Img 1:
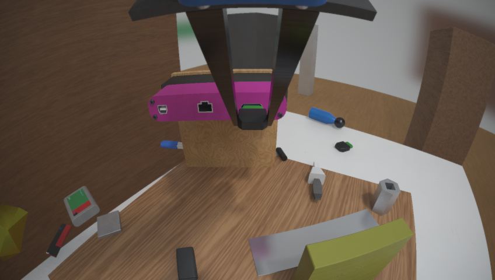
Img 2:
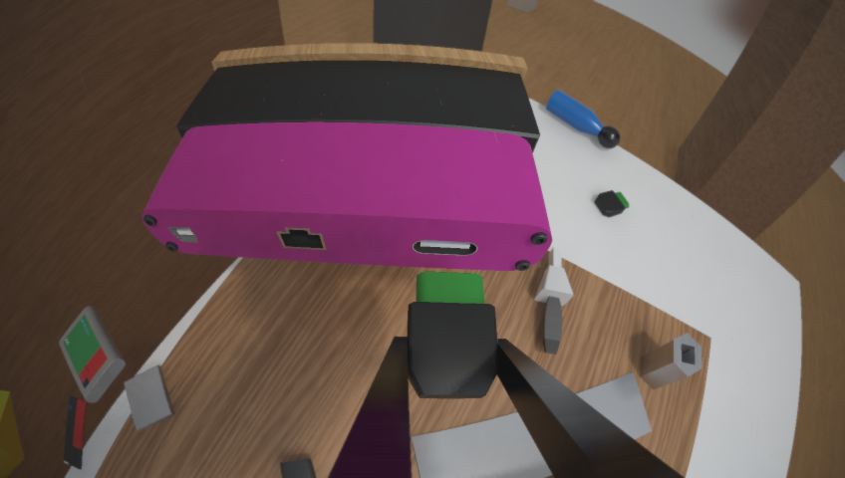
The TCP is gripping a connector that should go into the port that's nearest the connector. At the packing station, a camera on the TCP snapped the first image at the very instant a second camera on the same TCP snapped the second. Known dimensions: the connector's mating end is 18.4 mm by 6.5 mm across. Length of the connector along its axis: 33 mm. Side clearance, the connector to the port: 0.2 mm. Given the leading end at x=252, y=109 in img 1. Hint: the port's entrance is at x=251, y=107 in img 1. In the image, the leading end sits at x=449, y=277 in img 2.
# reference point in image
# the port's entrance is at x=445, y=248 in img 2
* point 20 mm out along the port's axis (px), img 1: x=251, y=116
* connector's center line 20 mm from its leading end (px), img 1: x=252, y=118
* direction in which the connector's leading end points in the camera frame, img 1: [0.00, -0.53, 0.85]
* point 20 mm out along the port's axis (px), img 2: x=446, y=311
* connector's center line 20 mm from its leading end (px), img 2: x=451, y=347
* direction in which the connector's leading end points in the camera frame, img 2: [0.00, -0.85, 0.52]
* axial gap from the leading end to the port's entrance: 11.0 mm
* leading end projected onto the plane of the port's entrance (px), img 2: x=449, y=243
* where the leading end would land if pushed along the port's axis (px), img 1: x=252, y=104

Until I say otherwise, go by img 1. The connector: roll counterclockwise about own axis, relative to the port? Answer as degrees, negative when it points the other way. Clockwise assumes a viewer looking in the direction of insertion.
0

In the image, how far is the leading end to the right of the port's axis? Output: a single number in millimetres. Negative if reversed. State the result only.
0.8

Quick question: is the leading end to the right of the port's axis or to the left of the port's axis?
right

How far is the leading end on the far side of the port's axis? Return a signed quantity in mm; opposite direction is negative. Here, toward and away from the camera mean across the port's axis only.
-2.6

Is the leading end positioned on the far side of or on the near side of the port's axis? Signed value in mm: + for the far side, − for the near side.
-2.6
